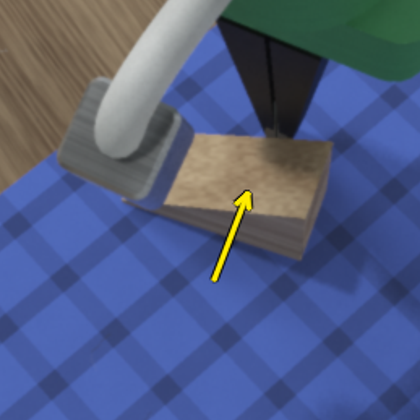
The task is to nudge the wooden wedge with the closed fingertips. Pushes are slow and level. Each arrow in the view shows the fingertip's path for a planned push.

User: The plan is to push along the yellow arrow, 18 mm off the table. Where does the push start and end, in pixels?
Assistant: From (214, 279) to (247, 193)

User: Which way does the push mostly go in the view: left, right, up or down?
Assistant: up

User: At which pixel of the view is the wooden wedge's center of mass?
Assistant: (250, 189)

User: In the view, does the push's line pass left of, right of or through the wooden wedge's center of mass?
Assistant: Through it

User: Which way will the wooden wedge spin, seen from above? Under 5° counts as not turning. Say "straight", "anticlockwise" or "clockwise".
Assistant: straight
